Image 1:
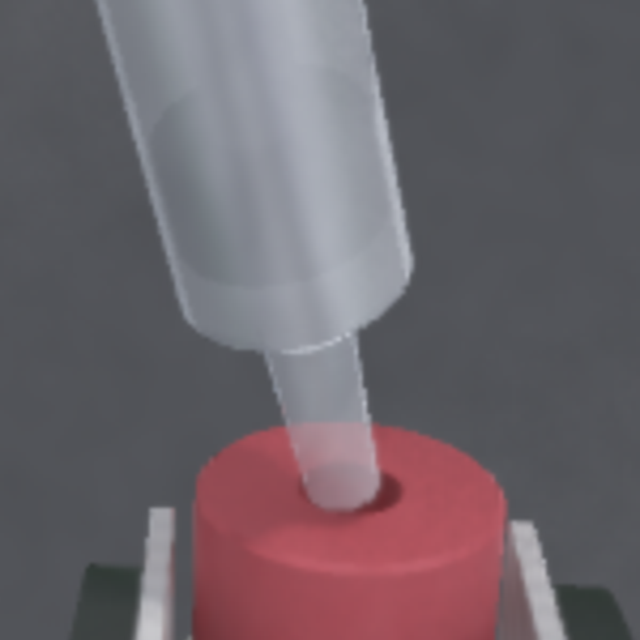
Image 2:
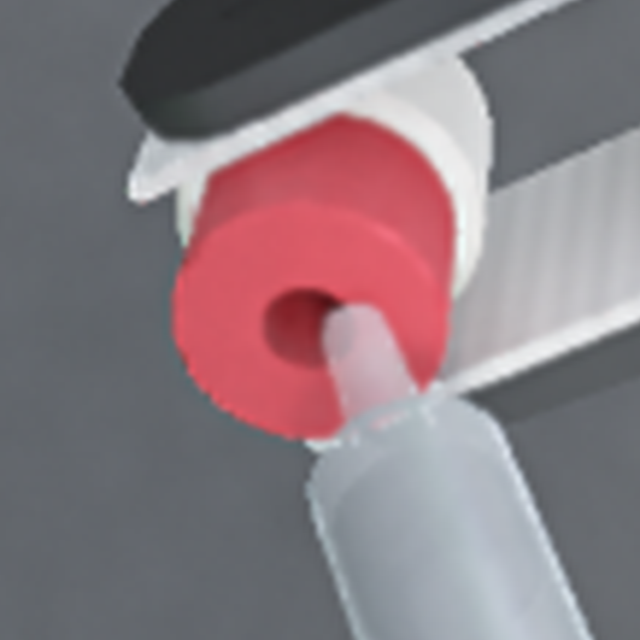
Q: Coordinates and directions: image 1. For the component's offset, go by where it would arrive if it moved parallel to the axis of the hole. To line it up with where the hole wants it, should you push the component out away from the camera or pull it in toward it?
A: Push out
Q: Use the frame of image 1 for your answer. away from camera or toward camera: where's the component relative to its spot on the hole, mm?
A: toward camera, 3 mm
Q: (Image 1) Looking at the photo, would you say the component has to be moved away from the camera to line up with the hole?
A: Yes
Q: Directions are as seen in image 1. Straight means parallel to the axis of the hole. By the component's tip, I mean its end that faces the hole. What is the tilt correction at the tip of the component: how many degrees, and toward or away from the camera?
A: 14° toward the camera
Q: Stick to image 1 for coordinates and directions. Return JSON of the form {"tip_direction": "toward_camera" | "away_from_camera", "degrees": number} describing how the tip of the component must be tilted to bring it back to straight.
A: {"tip_direction": "toward_camera", "degrees": 14}
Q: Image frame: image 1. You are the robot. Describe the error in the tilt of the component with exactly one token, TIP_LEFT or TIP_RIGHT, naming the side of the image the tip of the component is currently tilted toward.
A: TIP_RIGHT
